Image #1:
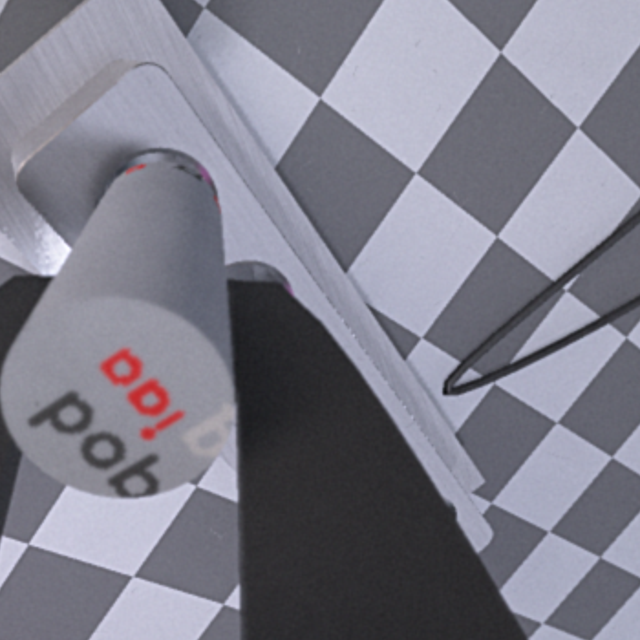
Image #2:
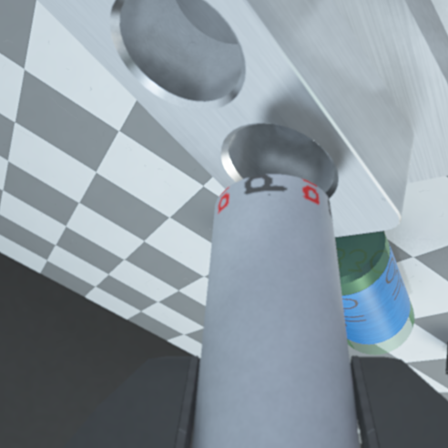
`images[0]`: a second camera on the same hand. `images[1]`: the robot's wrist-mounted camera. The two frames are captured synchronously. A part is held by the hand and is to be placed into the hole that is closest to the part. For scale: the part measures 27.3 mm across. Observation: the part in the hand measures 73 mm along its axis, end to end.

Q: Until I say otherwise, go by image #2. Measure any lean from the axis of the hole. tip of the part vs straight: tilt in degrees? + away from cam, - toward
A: +5°

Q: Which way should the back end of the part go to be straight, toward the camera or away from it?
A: Away from the camera, by 5°.

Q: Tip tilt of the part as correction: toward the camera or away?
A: As correction, the tip should be tilted 5° toward the camera.

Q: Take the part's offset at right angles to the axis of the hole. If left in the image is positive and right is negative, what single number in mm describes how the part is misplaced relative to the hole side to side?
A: -2.7 mm

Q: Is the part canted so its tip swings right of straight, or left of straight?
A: Left

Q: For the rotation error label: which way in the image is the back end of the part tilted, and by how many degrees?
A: Right, 17°
